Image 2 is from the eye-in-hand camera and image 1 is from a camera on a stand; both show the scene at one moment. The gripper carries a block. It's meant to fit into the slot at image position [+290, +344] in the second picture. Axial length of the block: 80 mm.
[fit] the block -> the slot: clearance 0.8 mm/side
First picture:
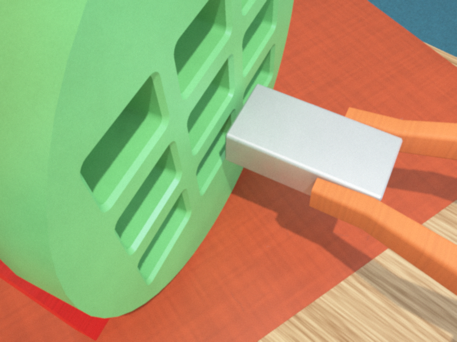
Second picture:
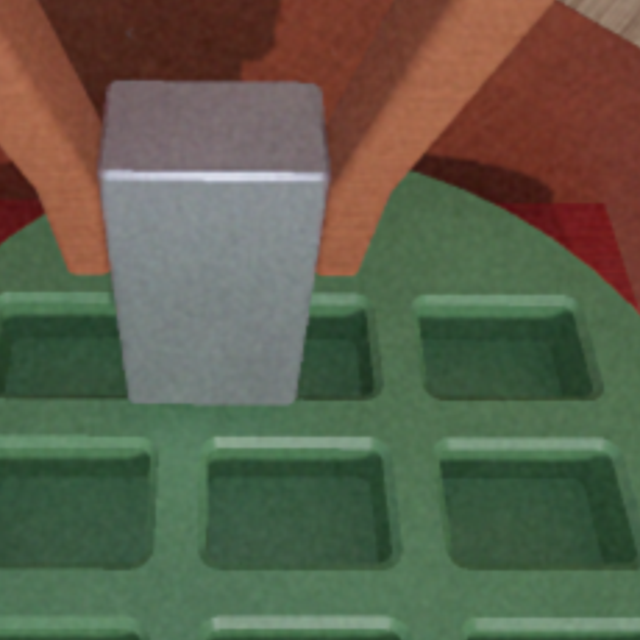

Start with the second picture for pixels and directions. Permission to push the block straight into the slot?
Not yet. Tilt the block's back end 4 deg towards the camera, pivoting on its tip. Shift the block 18.7 mm right and 8.5 mm away from the camera. Then slide it straight in.
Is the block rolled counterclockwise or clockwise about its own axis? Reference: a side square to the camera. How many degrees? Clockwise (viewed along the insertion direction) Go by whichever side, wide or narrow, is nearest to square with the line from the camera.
0 deg
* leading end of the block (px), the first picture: [240, 121]
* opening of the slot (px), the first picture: [218, 152]
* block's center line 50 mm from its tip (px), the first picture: [328, 156]
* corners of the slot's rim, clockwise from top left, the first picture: [234, 110], [235, 138], [202, 194], [197, 169]
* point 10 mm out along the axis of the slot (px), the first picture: [234, 159]
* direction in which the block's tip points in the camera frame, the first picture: [-0.90, -0.39, 0.22]
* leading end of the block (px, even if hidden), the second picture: [212, 360]
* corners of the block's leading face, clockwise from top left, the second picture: [137, 321], [287, 321], [291, 402], [131, 402]
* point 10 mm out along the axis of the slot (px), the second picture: [293, 325]
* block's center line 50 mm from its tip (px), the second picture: [213, 232]
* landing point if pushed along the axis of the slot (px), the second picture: [212, 368]
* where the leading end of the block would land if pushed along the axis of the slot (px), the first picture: [233, 118]
